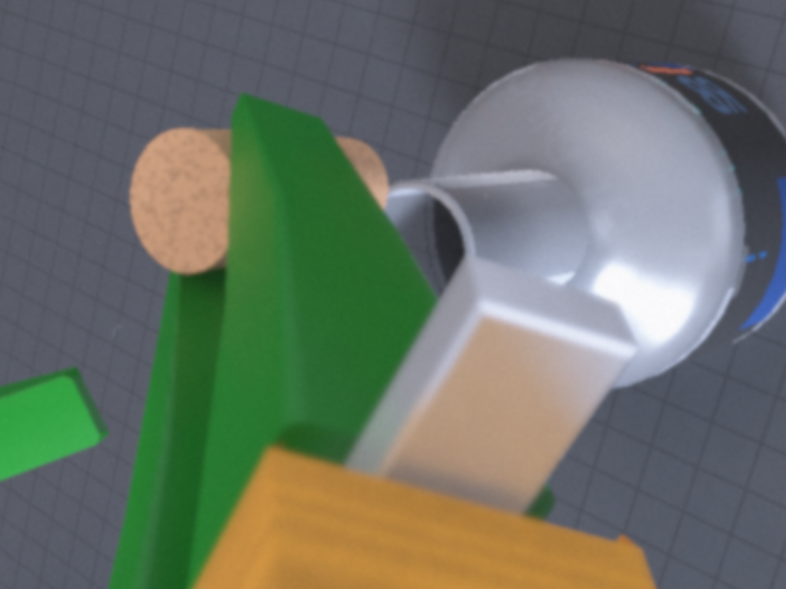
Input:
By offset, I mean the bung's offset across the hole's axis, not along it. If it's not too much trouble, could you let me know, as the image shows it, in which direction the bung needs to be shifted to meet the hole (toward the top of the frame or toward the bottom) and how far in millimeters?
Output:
Toward the bottom of the frame, 11.2 mm

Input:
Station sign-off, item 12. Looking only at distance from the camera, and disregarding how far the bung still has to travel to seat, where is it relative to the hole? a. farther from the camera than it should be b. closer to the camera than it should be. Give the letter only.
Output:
a
